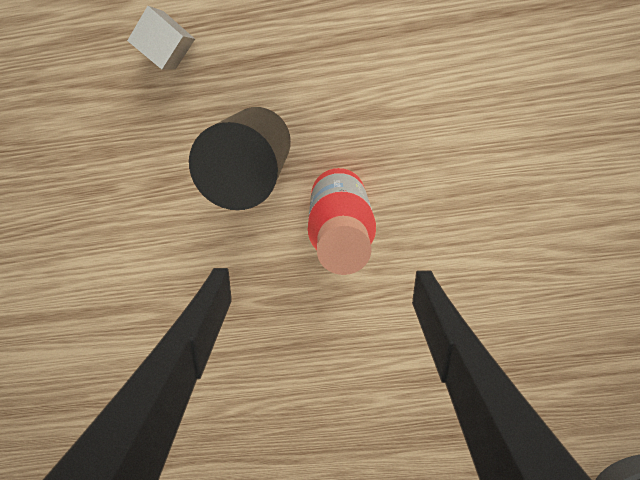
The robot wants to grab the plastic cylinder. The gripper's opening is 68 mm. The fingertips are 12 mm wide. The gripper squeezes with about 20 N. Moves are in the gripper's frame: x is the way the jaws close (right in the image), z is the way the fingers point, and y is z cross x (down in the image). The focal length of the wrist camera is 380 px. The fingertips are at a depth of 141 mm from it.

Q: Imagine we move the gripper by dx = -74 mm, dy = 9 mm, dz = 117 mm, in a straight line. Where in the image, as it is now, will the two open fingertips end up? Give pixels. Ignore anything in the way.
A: [159, 203] and [262, 205]

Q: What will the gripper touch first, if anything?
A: The bottle

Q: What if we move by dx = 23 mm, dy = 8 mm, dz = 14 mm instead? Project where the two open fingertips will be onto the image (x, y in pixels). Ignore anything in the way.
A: [294, 283] and [459, 286]

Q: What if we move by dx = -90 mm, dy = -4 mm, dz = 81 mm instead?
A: [102, 201] and [222, 203]

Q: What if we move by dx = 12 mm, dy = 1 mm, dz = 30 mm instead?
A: [272, 252] and [426, 254]
